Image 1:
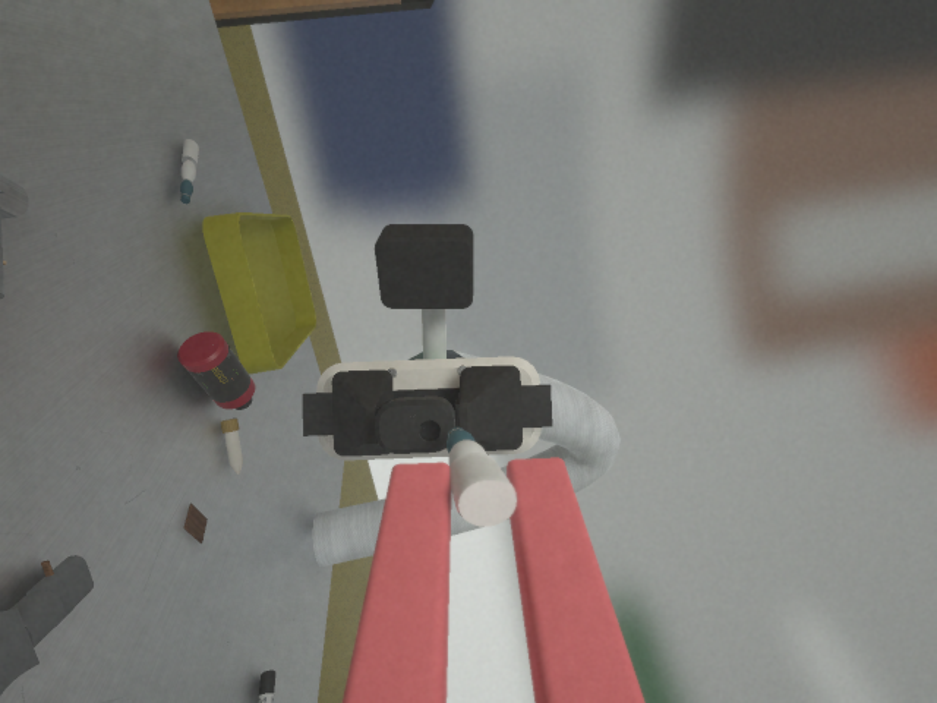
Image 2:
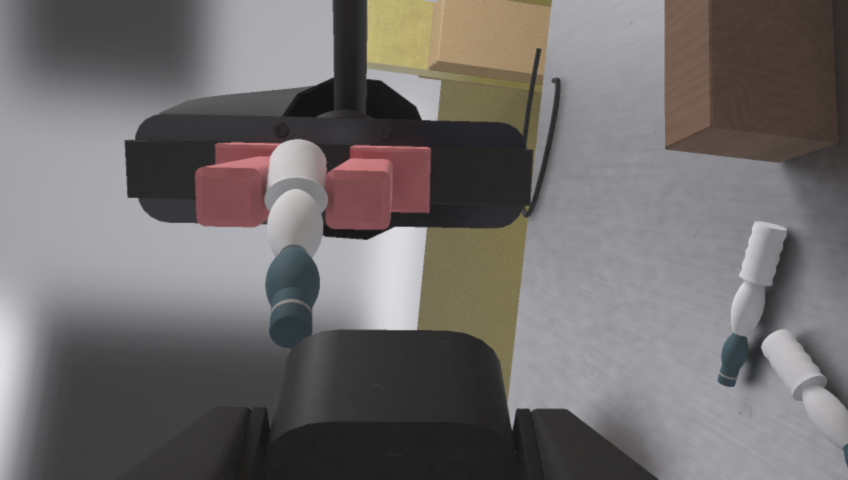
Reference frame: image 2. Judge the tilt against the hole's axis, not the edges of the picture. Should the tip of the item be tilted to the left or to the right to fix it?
The tip should be tilted to the left.
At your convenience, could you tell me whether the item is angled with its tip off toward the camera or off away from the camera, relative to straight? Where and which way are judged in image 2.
Toward
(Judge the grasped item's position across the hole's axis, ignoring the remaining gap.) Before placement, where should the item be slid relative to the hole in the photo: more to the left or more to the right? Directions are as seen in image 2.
It should be slid more to the right.
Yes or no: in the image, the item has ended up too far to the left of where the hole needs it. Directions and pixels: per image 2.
Yes
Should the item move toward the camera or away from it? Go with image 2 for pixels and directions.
toward
